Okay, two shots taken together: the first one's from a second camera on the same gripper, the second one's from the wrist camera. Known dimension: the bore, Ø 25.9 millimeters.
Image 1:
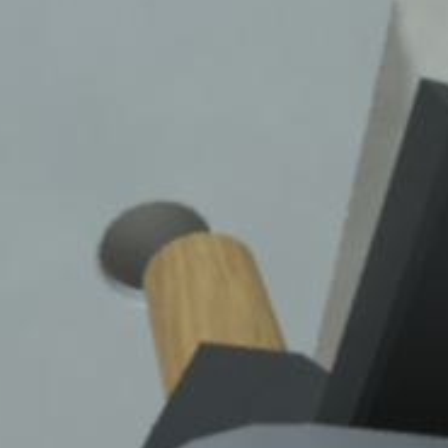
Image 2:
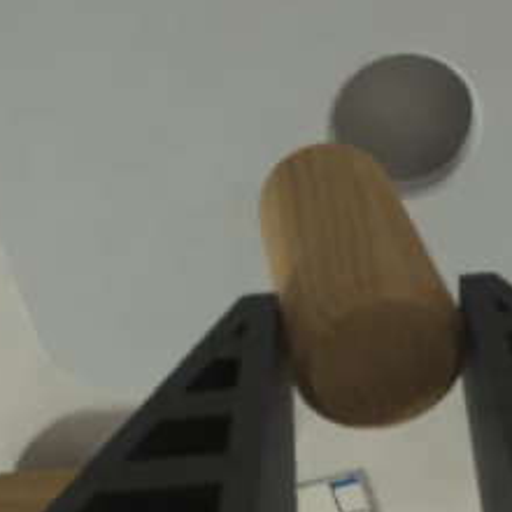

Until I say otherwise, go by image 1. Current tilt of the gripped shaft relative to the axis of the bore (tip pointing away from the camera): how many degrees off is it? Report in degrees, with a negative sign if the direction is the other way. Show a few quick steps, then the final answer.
Tip at (198, 271)
10 mm back along its center line: (208, 308)
If it were straight, that would be at (208, 302)
The difference has a component of 6.6 px away from the camera
At about 4.82 px/mm, that's 6.6 / 4.82 = 1.4 mm
Its tail end leans asin(1.4 / 10) = 8° that way, so its tip points toward the camera
Answer: -8
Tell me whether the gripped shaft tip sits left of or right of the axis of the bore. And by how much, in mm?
Right, 6.8 mm
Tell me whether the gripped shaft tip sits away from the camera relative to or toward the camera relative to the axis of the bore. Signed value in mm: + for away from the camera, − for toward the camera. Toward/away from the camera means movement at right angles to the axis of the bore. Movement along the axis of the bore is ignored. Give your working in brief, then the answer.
Image 1: tip at (198, 271), bore at (158, 256)
Image 2: tip at (325, 203), bore at (405, 128)
Let g be the gap along the axis, d the offset away from image 1's camera, and s the offset to the right in image 1
s ≈ 6.8 mm
In image 1 it looks 4.5 mm out along the axis: 0.51 g + 0.86 d - 0.03 s = 4.5
In image 2 it looks -14.1 mm across the axis (right is positive): 0.97 d - 0.24 s = -14.1
Solving: g = 30.9 mm, d = -12.9 mm
Answer: -12.9
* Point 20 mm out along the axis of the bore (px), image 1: (170, 305)
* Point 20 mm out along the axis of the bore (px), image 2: (415, 174)
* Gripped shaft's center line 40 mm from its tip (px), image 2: (374, 339)
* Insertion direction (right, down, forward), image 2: [-0.05, -0.56, 0.83]
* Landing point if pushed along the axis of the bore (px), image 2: (323, 127)
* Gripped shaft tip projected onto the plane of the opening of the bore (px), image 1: (174, 198)
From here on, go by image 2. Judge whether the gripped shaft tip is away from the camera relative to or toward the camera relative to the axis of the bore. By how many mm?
Toward, 1.9 mm
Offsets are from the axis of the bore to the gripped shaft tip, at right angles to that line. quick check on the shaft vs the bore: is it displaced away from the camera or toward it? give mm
toward the camera, 1.9 mm
